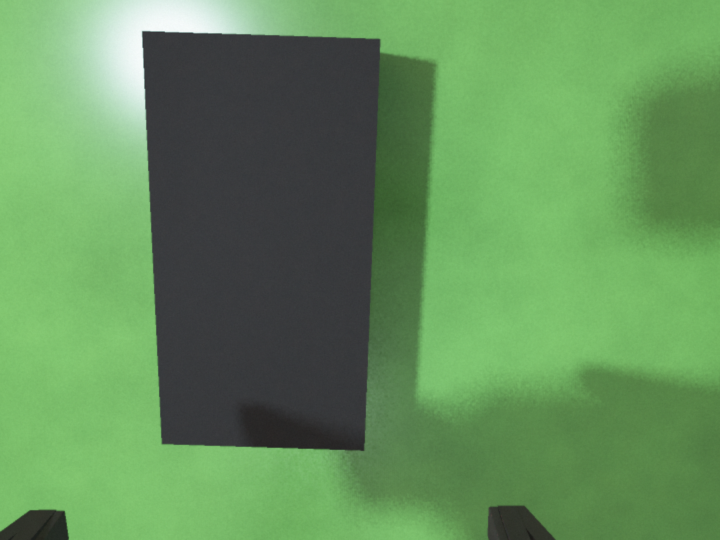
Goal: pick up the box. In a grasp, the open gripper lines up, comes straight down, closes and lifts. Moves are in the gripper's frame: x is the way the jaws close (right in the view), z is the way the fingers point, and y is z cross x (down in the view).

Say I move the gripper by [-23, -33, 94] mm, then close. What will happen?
A finger hits the box on the way in.

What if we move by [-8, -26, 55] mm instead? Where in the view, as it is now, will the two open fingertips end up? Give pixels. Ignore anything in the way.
[121, 286] and [418, 283]
